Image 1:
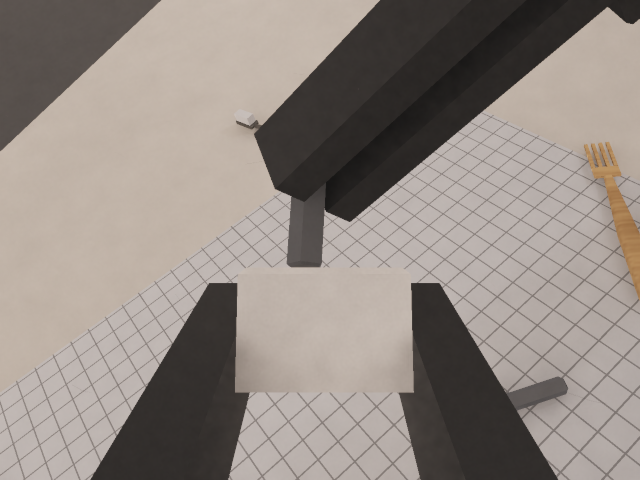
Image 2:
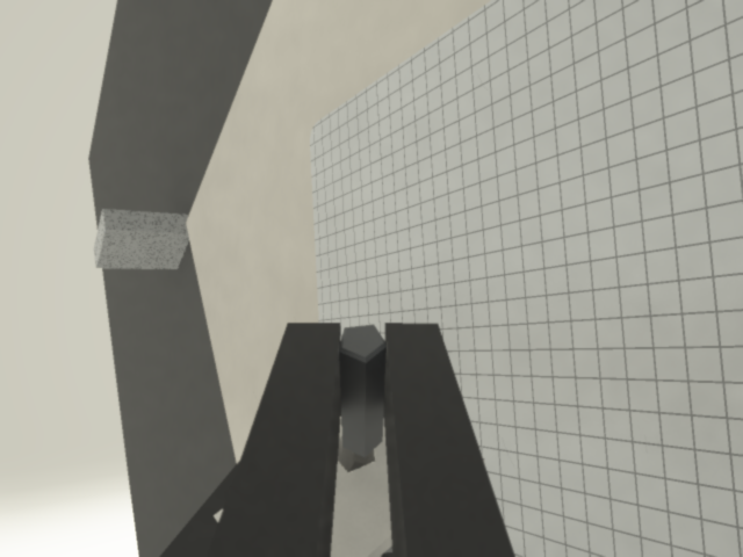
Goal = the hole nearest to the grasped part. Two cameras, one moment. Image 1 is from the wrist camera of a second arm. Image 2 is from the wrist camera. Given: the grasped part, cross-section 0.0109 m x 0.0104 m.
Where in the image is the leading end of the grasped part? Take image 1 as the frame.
x=305, y=267
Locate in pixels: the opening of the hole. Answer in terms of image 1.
x=300, y=282
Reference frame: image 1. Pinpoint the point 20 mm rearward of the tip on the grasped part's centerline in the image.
x=309, y=204
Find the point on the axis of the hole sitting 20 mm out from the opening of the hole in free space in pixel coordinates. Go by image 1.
x=301, y=216
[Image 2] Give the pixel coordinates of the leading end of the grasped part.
x=361, y=439
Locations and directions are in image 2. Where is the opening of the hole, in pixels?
x=354, y=449
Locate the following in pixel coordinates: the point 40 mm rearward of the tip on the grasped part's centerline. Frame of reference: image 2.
x=362, y=350
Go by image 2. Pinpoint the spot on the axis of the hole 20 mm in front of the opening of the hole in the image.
x=345, y=413
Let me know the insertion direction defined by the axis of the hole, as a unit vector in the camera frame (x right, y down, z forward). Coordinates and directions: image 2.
[0.09, 0.66, 0.75]
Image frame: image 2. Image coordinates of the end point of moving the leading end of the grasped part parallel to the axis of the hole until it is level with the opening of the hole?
x=363, y=447
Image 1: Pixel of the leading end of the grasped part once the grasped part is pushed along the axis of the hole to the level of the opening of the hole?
x=305, y=283
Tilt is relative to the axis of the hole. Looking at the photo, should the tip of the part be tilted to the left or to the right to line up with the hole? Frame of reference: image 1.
To the right.
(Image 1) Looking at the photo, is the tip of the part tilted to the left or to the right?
To the left.
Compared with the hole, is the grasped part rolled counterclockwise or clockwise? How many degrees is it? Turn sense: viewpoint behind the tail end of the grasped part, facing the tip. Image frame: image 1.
counterclockwise, 22.6°
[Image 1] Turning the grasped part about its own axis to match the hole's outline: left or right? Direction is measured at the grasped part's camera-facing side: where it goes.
left
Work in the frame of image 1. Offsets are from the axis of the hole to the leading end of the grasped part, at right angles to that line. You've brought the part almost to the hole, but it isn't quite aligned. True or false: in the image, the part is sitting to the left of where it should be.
False
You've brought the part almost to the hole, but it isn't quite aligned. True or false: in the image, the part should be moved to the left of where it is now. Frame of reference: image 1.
True
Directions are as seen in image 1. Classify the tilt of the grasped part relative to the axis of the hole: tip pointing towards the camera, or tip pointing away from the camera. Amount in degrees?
towards, 5.8°
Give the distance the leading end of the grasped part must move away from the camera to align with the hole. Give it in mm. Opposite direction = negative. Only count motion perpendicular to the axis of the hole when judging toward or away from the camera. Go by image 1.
-2
